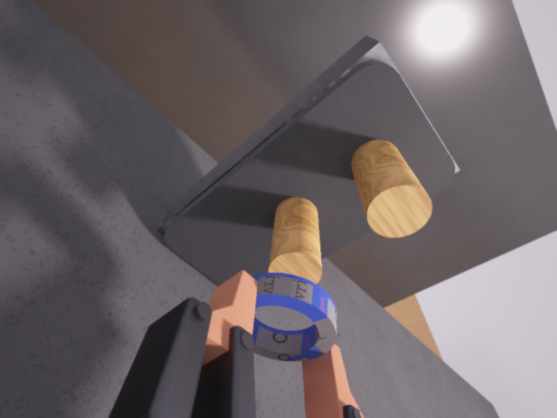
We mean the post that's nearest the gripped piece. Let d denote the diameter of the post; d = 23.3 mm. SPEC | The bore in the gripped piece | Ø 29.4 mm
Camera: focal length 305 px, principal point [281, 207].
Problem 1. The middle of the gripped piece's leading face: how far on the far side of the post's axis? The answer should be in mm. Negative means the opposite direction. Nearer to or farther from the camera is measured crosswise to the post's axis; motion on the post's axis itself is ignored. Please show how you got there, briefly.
Leading end at [283, 308], post at [295, 272]
Gap along the axis ≈ 15.9 mm
Pushed straight on, it lands at [285, 279]
Its miss has a component of 6.8 px to the far side
Scale that way ≈ 1.62 px/mm
Offset = 6.8 / 1.62 = 4.2 mm
Answer: 4.2

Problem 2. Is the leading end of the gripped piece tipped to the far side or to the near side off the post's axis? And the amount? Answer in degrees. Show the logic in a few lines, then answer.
If it were straight, the gripped piece would be seen about 52° from end-on
It's seen about 54° from end-on
Its rear end leans 54 - 52 = 2° to the far side, so its leading end points to the near side
Answer: near side, 2 deg
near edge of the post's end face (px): [296, 252]
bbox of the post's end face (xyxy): [268, 252, 321, 291]
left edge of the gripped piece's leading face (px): [233, 301]
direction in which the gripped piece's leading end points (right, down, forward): [0.15, -0.57, 0.81]
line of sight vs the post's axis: 45 deg
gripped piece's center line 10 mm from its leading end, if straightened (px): [282, 330]
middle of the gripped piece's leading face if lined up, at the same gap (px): [294, 302]
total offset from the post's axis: 5.9 mm
